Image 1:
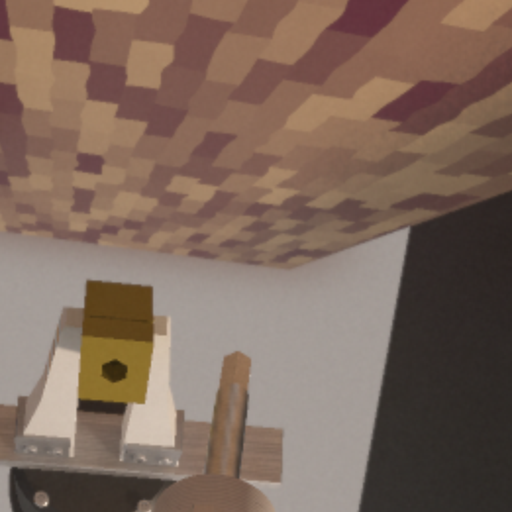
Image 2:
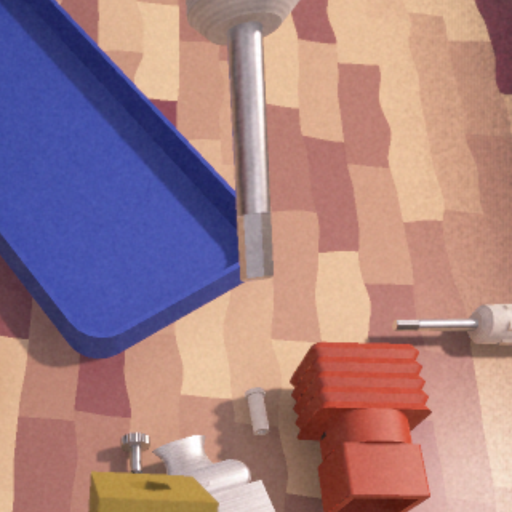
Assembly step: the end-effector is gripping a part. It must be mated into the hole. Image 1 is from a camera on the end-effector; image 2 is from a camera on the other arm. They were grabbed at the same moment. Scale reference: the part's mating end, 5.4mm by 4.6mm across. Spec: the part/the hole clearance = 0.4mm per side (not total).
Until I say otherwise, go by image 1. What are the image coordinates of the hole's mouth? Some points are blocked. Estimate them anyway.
[114, 371]
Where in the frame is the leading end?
[237, 363]
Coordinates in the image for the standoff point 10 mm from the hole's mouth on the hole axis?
[113, 399]
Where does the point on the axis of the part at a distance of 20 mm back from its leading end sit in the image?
[227, 434]
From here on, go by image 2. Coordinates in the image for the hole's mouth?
[149, 485]
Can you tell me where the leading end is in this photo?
[257, 279]
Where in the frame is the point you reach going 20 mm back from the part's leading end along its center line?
[250, 148]
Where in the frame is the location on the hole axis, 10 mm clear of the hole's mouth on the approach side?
[155, 412]
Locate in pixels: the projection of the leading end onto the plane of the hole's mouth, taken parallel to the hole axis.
[237, 458]
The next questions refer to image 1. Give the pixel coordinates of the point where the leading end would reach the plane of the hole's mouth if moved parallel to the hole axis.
[224, 274]
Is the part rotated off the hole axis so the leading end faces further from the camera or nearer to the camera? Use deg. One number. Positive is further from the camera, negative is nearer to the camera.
2
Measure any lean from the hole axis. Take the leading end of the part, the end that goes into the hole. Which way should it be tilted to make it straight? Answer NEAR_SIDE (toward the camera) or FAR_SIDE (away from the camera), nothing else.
NEAR_SIDE
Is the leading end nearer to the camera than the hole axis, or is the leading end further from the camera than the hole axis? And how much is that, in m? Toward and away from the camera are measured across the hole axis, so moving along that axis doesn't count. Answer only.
Nearer, 0.021 m
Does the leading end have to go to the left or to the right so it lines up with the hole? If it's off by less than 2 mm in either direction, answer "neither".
Left
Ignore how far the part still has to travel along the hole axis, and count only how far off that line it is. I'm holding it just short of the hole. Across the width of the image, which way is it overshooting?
To the right.
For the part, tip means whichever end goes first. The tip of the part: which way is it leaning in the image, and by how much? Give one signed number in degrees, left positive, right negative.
-9°
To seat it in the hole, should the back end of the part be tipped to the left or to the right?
right
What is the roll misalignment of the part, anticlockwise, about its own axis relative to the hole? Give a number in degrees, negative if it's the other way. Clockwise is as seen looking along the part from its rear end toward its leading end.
7
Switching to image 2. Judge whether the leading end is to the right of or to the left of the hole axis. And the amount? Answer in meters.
Right, 0.013 m
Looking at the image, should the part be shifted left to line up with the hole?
Yes
